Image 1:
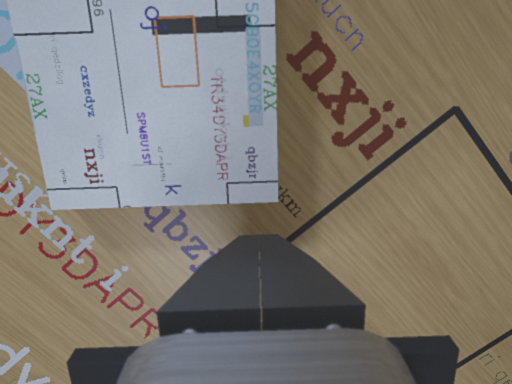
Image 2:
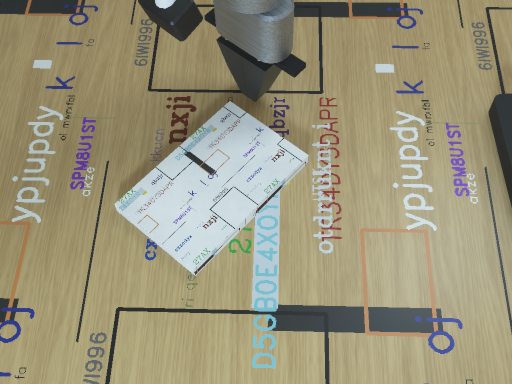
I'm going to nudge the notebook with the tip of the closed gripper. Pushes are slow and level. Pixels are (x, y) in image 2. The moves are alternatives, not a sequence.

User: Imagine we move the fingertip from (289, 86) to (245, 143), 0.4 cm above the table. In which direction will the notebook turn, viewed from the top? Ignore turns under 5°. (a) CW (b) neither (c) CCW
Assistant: b

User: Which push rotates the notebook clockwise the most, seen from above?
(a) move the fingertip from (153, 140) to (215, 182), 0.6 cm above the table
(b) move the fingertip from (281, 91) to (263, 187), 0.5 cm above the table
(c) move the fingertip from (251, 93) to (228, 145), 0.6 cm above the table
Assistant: (b)

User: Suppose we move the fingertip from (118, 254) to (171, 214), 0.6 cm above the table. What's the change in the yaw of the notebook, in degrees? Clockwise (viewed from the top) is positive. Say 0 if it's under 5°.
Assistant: 0

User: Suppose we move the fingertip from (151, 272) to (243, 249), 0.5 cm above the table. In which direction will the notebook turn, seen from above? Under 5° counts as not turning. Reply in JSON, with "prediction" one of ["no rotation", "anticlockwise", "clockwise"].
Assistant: {"prediction": "anticlockwise"}

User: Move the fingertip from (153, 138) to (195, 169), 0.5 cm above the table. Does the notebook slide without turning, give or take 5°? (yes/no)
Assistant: yes

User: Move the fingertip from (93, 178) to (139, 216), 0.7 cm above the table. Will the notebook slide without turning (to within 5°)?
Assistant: No.
